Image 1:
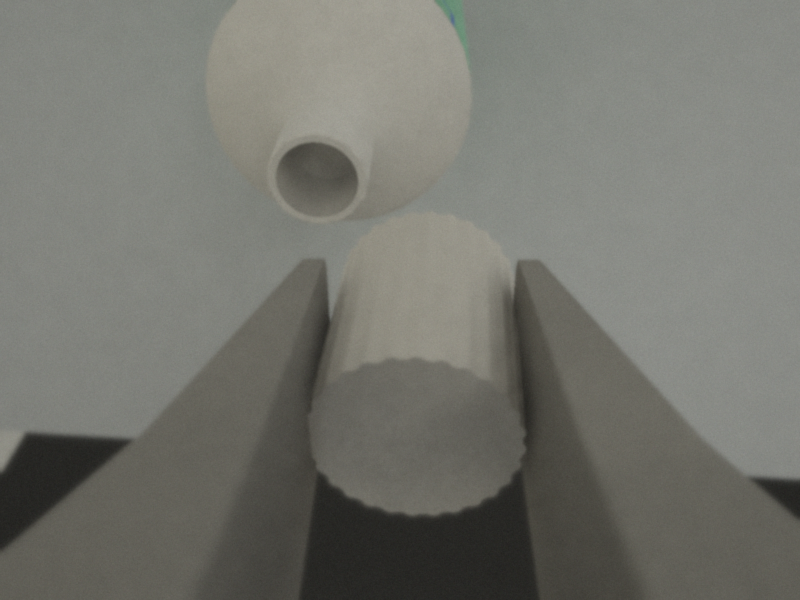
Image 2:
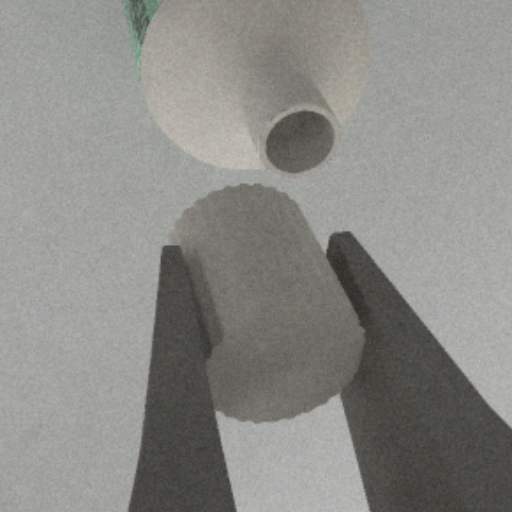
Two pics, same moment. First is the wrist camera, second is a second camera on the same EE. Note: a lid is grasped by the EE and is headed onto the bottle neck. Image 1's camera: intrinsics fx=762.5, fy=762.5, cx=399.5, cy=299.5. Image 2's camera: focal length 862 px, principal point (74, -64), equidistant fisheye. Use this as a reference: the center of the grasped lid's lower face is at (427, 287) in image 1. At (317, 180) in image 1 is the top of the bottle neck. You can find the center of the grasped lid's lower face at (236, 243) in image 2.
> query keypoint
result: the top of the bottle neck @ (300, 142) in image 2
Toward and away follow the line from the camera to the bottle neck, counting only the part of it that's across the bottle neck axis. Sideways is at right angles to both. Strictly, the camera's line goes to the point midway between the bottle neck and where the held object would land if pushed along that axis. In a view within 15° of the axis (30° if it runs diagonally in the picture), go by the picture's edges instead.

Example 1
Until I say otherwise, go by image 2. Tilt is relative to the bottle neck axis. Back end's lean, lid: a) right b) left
a
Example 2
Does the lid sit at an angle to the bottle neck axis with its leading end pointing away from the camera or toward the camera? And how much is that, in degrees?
toward, 1°
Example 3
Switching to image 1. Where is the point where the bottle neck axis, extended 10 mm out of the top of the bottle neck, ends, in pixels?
(309, 208)
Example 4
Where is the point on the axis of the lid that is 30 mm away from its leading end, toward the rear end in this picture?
(414, 440)
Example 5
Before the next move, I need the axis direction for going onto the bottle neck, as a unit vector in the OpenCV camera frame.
[0.03, -0.58, 0.82]
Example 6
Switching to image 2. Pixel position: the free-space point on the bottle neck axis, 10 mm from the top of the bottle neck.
(313, 167)
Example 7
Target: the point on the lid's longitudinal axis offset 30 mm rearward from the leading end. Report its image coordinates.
(285, 365)
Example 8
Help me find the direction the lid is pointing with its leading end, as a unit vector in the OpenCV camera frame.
[-0.07, -0.28, 0.96]
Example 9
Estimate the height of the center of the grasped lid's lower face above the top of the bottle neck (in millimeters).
32.5 mm
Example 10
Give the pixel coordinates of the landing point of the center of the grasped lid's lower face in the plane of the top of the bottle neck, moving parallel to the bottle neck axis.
(205, 147)
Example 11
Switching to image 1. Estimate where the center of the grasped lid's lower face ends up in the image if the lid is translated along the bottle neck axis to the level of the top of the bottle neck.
(428, 183)
